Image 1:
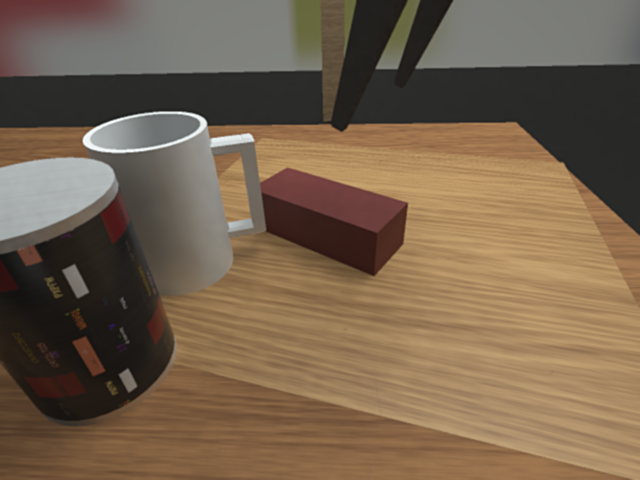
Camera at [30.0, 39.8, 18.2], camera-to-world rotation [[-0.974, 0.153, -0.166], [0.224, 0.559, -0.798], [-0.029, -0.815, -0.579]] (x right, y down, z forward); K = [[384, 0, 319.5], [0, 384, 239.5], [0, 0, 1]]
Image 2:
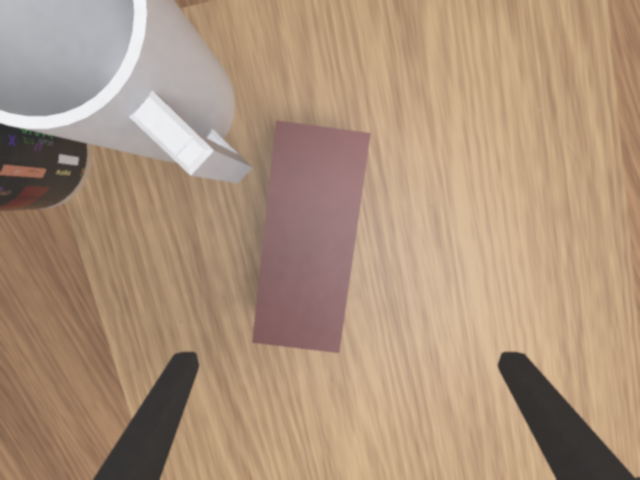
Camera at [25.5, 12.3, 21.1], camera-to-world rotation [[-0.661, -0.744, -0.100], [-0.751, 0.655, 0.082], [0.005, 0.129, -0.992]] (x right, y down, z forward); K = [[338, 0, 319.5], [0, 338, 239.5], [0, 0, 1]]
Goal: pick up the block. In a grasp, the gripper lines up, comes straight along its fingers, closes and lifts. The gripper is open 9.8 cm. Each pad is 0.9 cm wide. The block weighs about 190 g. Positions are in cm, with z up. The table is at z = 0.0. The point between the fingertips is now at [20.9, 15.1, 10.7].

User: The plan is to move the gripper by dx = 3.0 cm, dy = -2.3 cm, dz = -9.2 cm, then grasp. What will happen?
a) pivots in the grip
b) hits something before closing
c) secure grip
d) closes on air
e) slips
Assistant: c
